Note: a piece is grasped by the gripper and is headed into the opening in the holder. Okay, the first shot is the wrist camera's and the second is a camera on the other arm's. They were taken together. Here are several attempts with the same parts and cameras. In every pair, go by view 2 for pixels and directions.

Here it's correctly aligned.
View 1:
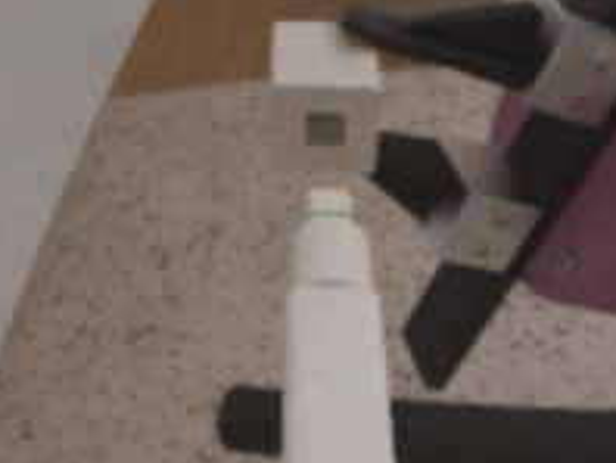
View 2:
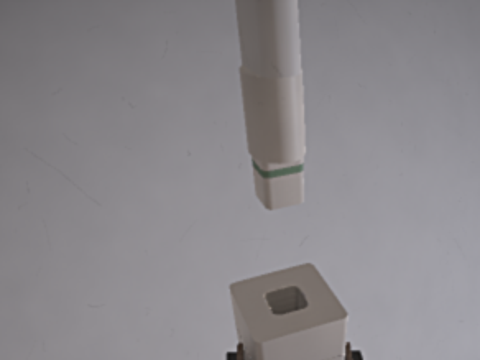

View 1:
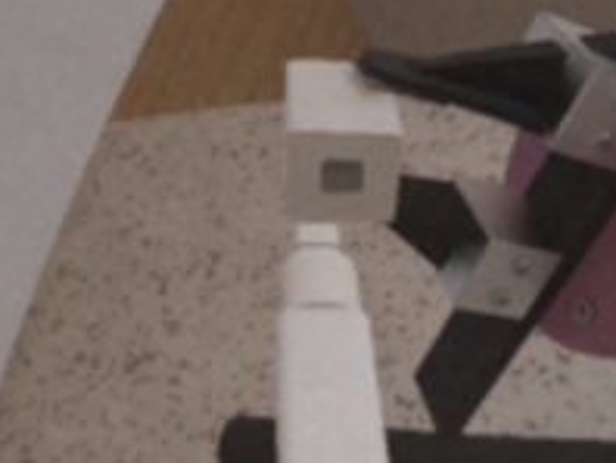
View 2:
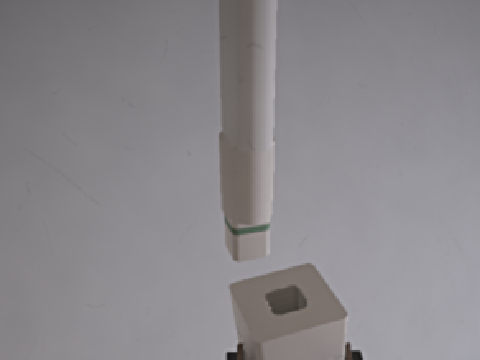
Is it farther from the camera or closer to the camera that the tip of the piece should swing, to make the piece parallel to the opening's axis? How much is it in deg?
Farther, 0.4°

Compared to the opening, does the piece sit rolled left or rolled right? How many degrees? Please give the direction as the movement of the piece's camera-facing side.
0.0°

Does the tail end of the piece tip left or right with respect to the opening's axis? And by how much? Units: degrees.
Right, 5.3°
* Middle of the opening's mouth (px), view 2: (286, 299)
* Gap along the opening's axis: 10 mm

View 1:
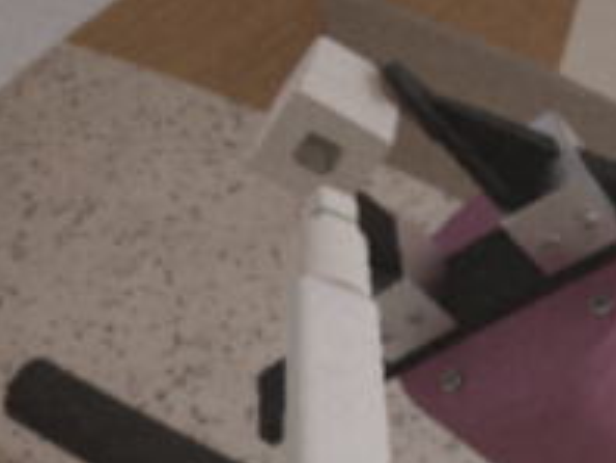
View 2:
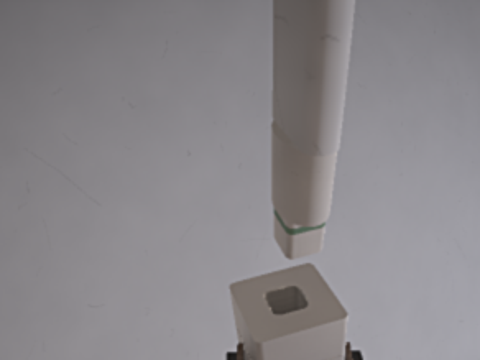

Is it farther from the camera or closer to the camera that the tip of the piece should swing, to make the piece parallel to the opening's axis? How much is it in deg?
Closer, 10.3°

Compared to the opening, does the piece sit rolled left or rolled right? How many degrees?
Right, 2.1°

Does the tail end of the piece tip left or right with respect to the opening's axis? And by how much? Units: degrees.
Right, 3.9°
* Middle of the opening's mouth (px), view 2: (286, 299)
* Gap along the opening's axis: 14 mm

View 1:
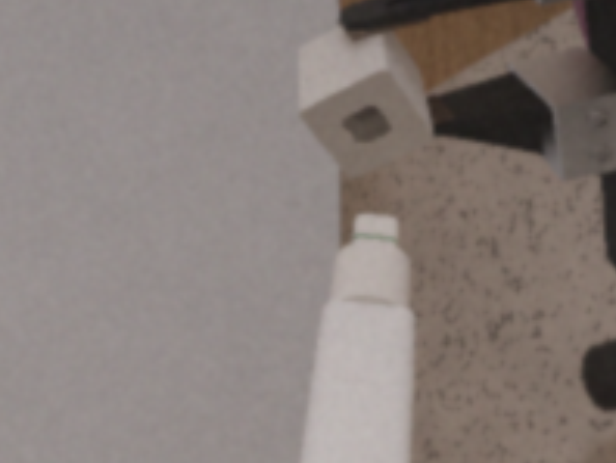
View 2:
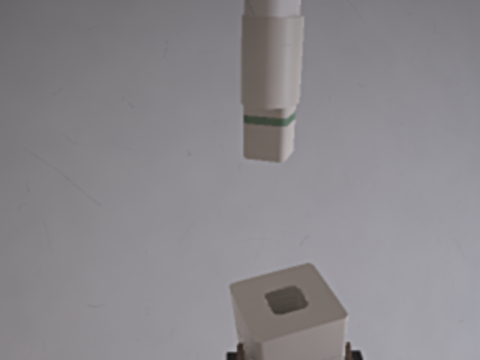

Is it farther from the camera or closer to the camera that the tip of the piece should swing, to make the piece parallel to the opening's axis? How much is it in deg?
Farther, 4.9°

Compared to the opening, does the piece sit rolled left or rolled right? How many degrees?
Left, 35.0°

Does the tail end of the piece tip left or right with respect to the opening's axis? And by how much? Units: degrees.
Right, 6.0°
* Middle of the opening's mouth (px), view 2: (286, 299)
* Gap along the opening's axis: 28 mm

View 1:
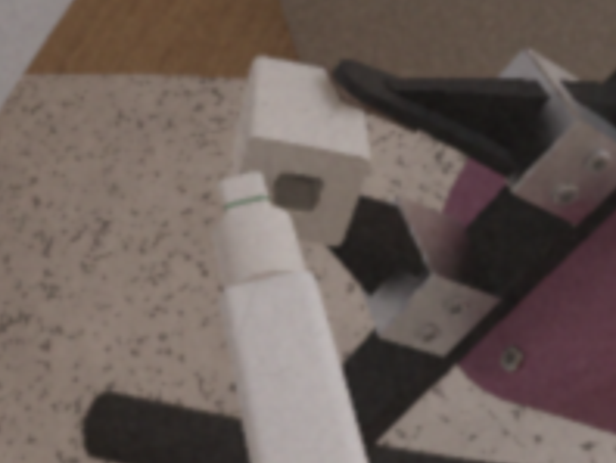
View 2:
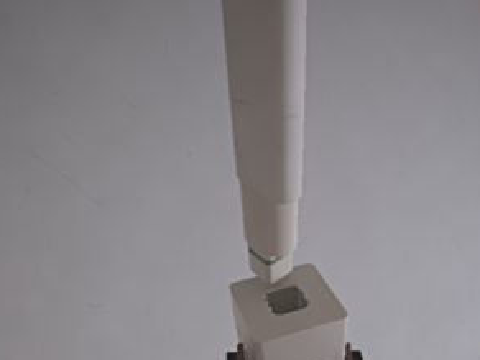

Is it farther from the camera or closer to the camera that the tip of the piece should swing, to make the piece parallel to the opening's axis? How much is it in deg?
Closer, 11.0°

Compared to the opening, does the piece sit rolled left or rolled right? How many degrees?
Right, 21.8°

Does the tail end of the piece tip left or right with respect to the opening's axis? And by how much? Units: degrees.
Right, 2.3°
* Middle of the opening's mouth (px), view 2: (286, 299)
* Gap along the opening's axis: 1 mm

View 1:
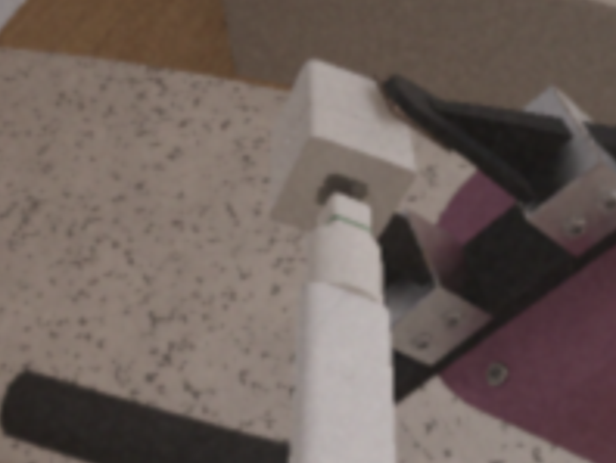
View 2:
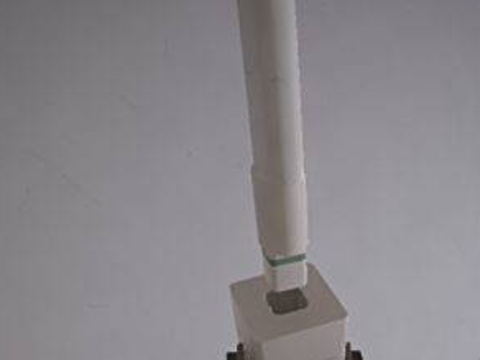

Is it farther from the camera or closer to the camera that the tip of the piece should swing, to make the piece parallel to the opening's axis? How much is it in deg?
Farther, 2.5°

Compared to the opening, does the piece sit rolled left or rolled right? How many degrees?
Left, 2.5°

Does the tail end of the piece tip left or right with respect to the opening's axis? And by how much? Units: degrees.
Left, 0.2°
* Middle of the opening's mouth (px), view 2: (286, 299)
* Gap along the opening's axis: 5 mm
